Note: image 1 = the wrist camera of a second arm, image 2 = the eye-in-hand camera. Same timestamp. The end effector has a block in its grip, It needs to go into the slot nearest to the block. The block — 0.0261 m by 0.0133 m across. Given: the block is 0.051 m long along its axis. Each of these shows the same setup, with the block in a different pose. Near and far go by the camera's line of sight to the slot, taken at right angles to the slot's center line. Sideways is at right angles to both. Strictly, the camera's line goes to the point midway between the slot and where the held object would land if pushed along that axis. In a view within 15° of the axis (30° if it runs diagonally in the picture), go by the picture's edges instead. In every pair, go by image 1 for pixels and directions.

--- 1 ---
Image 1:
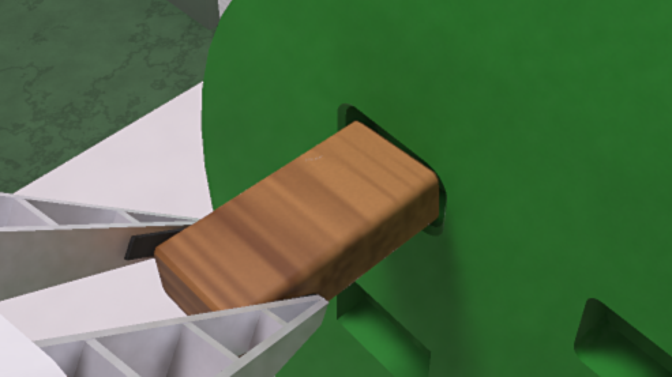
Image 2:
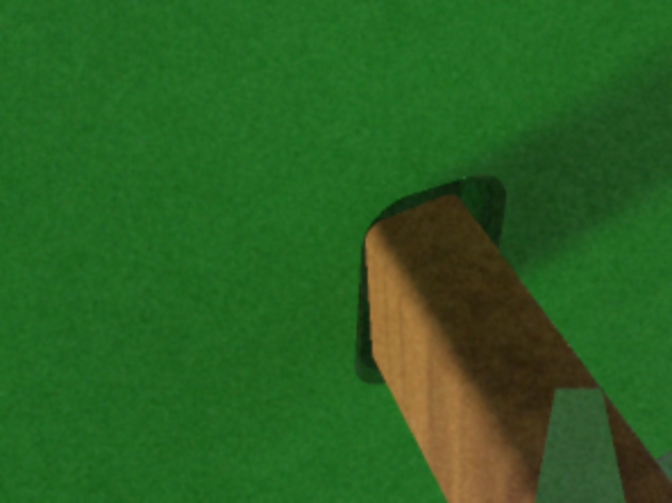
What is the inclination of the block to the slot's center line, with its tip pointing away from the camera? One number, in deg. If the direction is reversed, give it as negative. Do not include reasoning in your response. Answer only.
0
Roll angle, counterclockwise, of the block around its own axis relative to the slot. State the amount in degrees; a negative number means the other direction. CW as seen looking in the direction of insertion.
+6
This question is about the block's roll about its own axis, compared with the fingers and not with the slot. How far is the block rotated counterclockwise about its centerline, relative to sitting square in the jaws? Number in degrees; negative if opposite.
0

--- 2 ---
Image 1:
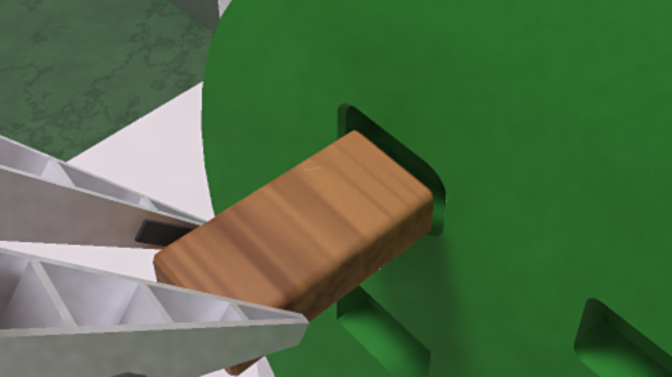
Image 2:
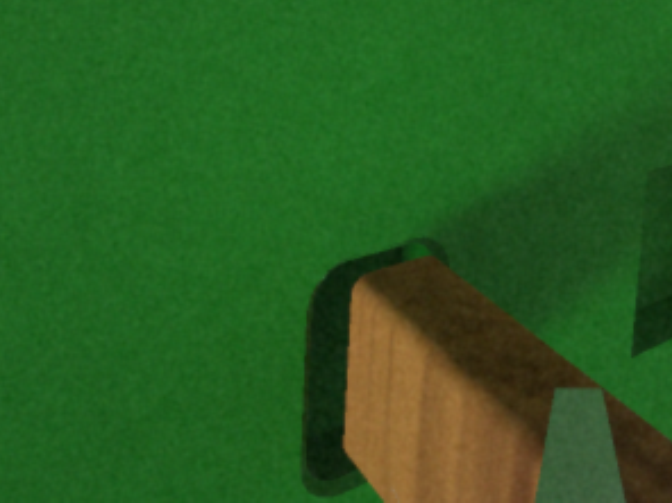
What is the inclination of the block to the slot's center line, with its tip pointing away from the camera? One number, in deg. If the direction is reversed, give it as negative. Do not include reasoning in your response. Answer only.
0
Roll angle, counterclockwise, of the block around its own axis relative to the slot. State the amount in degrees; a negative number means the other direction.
0
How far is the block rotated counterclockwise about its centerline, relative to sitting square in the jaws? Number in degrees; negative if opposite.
-13

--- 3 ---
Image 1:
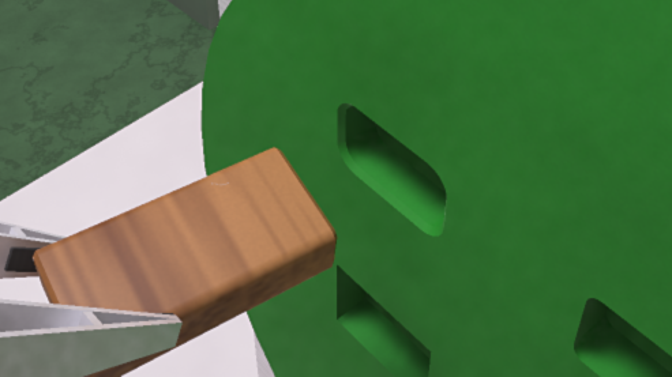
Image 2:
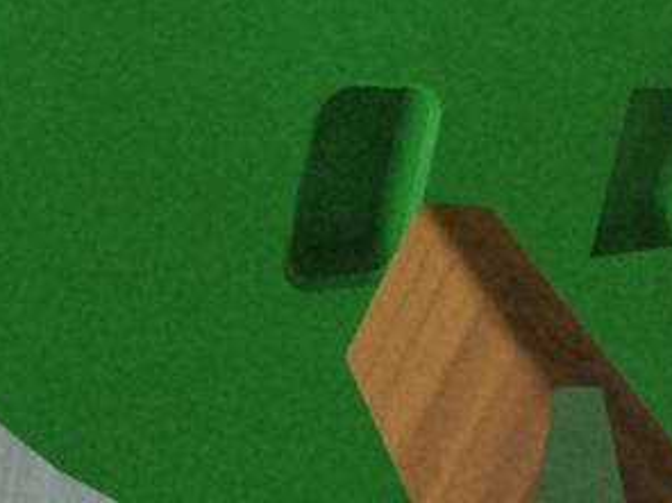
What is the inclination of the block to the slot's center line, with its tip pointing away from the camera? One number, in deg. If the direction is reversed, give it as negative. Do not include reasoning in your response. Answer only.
-5
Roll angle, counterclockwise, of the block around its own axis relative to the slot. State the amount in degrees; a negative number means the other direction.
-8
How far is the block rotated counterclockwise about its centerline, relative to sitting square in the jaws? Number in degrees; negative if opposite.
-28

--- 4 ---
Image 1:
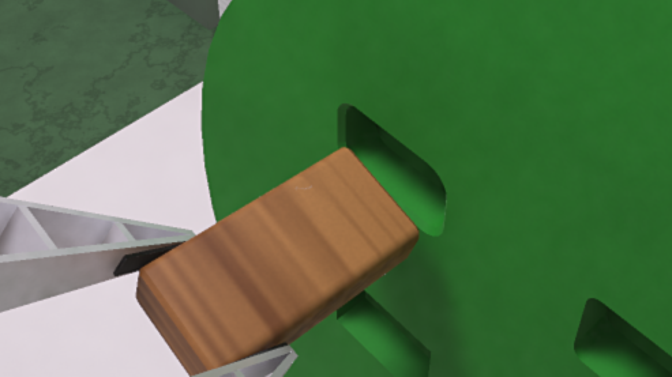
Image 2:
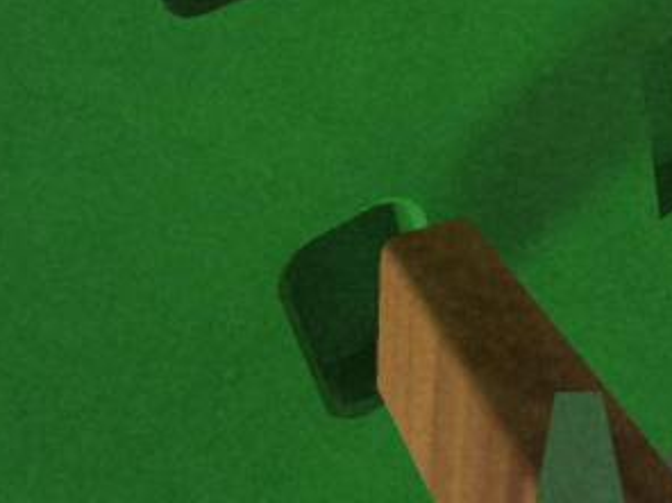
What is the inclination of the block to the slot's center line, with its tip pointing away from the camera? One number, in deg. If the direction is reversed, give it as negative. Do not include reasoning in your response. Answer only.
+2
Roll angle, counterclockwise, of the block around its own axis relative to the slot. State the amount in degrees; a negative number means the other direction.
-16
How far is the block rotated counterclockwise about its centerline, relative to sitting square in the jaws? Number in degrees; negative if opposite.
-7

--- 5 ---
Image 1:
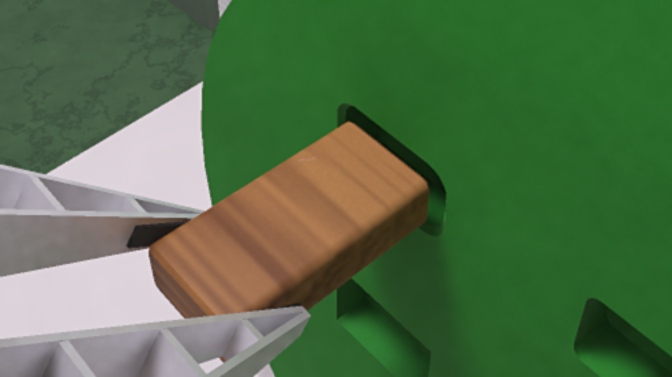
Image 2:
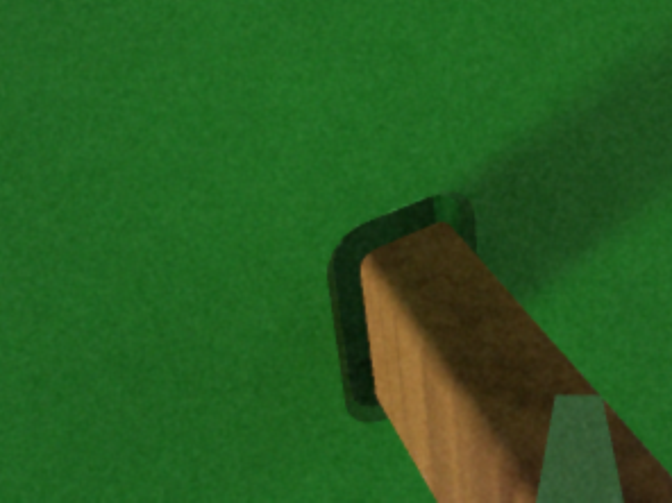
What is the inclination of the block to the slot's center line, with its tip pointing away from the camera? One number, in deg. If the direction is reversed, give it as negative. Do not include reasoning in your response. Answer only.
0
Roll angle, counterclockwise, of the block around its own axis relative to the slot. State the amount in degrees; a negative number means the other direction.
0
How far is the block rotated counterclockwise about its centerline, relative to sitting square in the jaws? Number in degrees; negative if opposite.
0
